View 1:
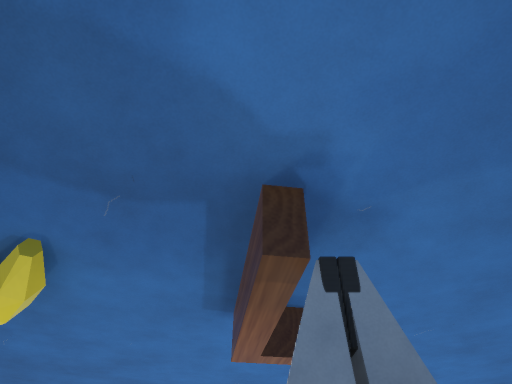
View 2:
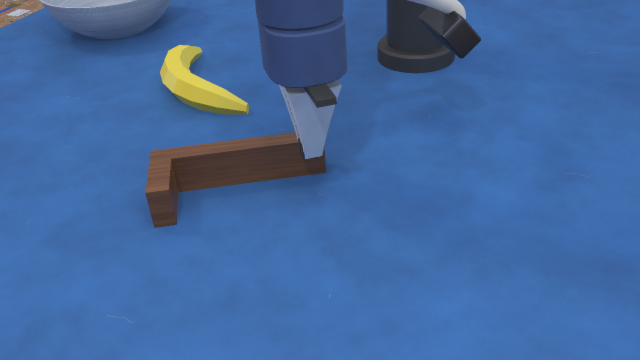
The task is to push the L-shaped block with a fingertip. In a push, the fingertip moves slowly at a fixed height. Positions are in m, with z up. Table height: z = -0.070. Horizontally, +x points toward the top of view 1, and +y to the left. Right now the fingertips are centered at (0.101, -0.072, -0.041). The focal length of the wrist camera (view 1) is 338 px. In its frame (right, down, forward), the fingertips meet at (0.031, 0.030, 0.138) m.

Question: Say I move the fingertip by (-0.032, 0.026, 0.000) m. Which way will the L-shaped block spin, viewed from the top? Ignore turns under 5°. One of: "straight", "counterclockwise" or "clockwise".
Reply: counterclockwise

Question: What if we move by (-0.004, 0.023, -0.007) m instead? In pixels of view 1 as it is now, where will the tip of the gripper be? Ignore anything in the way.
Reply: (275, 256)

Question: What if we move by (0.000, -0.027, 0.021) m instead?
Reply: (414, 319)
